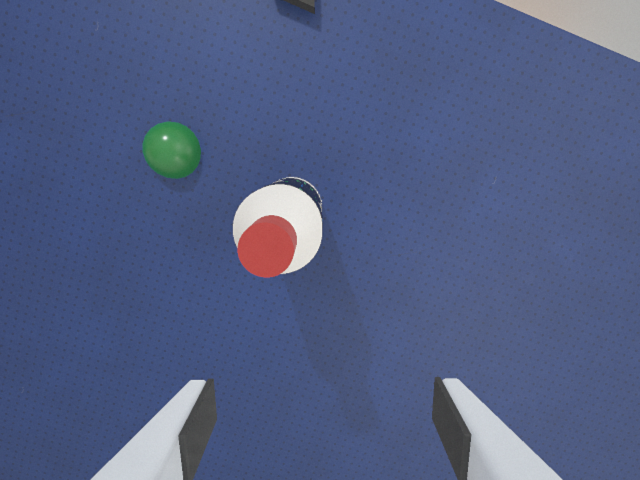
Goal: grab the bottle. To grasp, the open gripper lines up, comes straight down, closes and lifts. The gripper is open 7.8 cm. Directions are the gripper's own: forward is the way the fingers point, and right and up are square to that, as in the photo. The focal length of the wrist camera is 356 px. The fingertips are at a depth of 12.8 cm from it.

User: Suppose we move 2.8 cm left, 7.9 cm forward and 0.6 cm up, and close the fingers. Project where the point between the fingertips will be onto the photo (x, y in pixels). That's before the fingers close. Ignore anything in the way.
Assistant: [275, 298]

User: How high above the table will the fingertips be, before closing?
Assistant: 13.8 cm

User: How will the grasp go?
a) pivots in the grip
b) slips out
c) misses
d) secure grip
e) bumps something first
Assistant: c
